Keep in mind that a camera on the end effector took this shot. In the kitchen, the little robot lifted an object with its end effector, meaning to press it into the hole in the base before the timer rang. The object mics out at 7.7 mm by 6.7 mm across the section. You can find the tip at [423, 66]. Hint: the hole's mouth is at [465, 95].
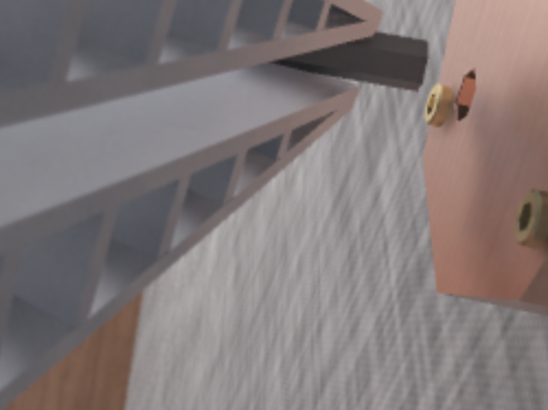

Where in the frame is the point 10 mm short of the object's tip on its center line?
[356, 54]
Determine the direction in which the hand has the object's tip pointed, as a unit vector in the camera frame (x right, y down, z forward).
[0.98, 0.18, 0.04]
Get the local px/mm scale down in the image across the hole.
6.7
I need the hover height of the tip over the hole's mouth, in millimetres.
7.8 mm
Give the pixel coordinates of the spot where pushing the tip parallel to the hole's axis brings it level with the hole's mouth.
[472, 79]
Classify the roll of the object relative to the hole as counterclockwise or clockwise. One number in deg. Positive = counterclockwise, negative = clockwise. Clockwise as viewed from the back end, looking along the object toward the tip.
0
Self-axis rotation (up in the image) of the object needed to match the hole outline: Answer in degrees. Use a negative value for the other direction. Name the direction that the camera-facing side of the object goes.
0
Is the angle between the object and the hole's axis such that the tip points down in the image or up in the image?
Up
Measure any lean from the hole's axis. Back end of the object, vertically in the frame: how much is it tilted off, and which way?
5°, down
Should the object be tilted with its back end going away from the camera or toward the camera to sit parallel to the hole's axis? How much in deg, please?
Toward, 7°
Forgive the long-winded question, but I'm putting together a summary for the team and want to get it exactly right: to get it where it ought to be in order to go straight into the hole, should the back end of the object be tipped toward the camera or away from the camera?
Toward
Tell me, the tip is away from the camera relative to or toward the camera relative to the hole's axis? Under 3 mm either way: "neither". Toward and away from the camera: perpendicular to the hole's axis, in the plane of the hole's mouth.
neither
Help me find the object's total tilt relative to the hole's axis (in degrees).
9°
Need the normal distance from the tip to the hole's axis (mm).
2.8 mm
